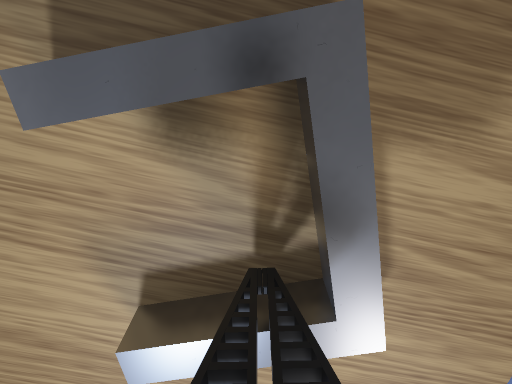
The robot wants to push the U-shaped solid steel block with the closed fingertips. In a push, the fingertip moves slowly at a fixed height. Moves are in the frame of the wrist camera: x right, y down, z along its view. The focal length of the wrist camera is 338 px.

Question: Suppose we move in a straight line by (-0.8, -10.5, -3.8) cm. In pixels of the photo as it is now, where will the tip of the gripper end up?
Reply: (243, 24)

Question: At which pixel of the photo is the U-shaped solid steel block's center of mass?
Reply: (258, 209)

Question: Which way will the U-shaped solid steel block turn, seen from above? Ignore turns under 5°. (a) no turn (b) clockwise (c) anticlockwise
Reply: a
